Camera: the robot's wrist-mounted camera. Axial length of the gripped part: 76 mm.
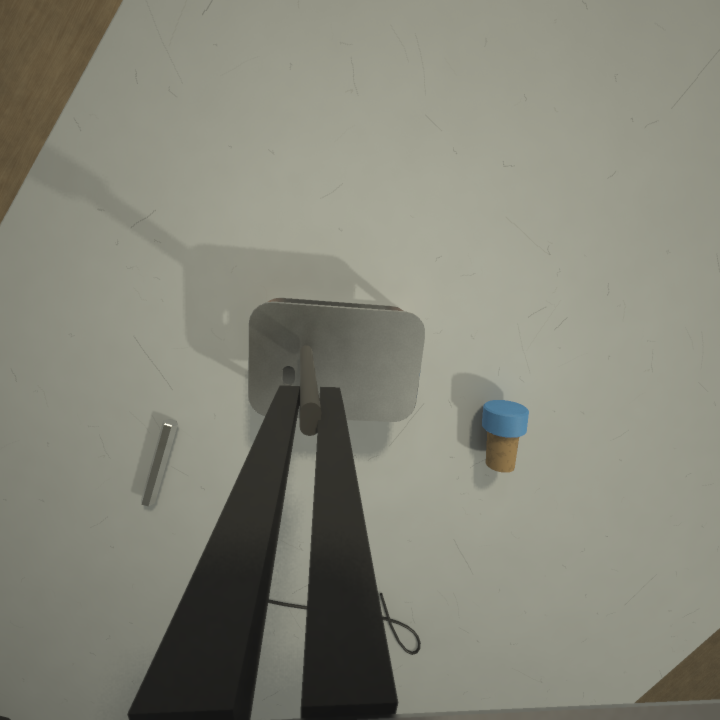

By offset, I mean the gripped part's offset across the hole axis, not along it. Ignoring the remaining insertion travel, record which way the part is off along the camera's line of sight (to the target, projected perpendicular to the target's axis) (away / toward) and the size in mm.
Toward, 14.8 mm
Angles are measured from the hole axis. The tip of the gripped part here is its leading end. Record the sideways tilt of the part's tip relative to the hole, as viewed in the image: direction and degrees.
Left, 4°
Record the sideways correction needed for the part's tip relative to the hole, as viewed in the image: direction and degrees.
Right, 4°
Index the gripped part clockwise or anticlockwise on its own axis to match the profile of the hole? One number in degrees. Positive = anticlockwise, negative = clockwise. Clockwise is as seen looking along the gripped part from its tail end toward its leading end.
-1
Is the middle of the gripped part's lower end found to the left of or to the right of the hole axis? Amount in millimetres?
right, 5.9 mm
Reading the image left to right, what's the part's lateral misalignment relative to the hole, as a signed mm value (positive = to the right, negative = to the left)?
+5.9 mm
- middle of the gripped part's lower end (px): (306, 355)
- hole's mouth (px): (288, 376)
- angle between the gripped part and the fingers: 9°
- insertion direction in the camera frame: [-0.08, -0.24, 0.97]
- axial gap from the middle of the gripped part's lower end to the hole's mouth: 5.6 mm
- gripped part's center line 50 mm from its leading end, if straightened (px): (299, 387)
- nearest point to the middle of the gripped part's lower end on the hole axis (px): (287, 379)
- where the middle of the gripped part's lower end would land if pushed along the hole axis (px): (306, 352)
